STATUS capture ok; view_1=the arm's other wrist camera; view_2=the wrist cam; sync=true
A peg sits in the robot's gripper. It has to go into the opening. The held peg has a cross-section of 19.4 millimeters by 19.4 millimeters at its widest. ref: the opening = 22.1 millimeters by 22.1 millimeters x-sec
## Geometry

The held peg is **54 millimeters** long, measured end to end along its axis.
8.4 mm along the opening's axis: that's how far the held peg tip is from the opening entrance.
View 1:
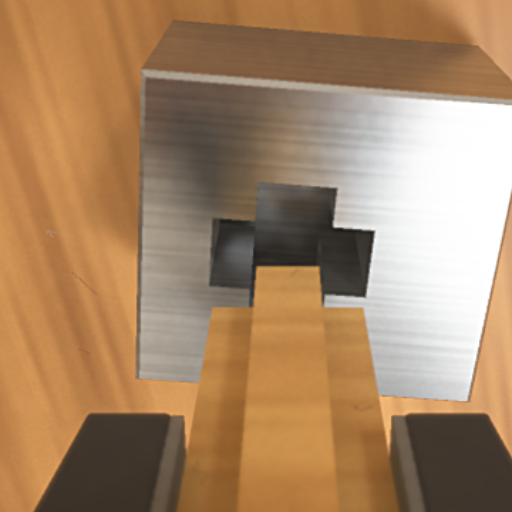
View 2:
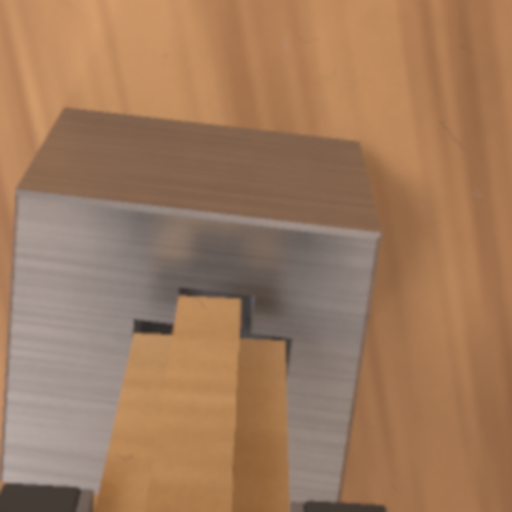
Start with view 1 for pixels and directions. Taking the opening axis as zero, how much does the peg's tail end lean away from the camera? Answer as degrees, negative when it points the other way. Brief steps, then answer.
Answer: If it were straight, the peg would be seen about 33° from end-on
It's seen about 32° from end-on
Its tail end leans 33 - 32 = 1° closer to the camera, so its tip points farther from the camera
Answer: -1

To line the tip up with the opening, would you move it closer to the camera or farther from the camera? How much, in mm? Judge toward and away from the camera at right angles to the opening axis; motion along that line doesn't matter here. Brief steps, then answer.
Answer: View 1: tip at (287, 331), opening at (290, 258)
View 2: tip at (209, 360), opening at (209, 362)
Let g be the gap along the axis, d the offset away from view 1's camera, and s the offset to the right in view 1
s ≈ -0.5 mm
In view 1 it looks 9.5 mm out along the axis: 0.47 g + 0.88 d = 9.5
In view 2 it looks -0.1 mm out along the axis: 0.58 g - 0.81 d + 0.06 s = -0.1
Solving: g = 8.6 mm, d = 6.2 mm
Answer: 6.2 mm closer

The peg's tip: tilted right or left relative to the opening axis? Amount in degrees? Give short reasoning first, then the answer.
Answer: Tip at (287, 331)
30 mm back along its center line: (287, 498)
If it were straight, that would be at (288, 506)
The difference has a component of 0.2 px left
At about 10.41 px/mm, that's 0.2 / 10.41 = 0.0 mm
Its tail end leans asin(0.0 / 30) = 0° that way
Answer: 0°

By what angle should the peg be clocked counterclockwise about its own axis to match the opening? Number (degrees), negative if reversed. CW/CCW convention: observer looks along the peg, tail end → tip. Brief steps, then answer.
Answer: Across its tip, its midline runs from (217, 331) to (358, 331)
Matched to the opening, that would run from (217, 326) to (357, 336)
So it's rolled about 5° counterclockwise
Answer: -5
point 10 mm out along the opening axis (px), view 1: (291, 296)
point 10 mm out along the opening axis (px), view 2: (204, 410)
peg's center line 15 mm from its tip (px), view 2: (201, 446)
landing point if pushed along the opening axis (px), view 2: (212, 322)
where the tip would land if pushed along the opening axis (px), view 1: (287, 297)
